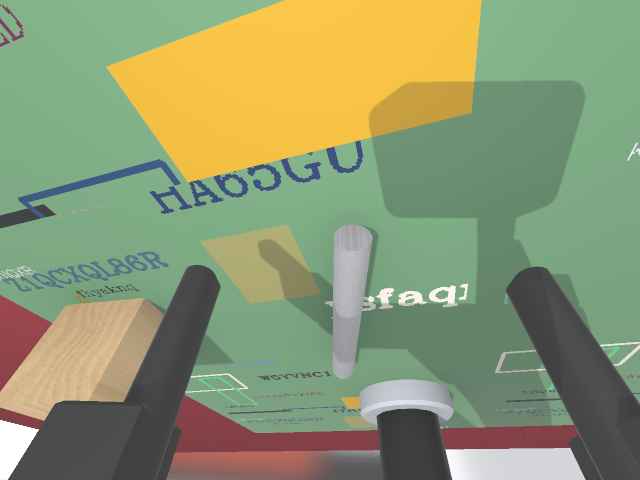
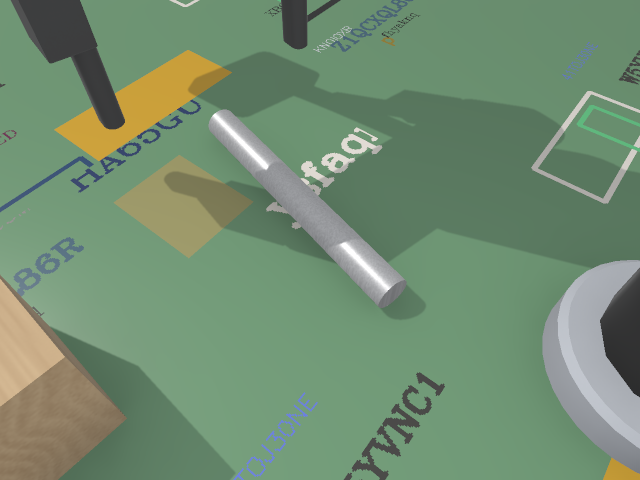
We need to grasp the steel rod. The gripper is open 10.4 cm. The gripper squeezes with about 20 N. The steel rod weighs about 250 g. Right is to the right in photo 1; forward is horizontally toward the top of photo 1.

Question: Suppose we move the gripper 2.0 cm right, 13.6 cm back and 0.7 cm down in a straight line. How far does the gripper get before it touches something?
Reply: All the way
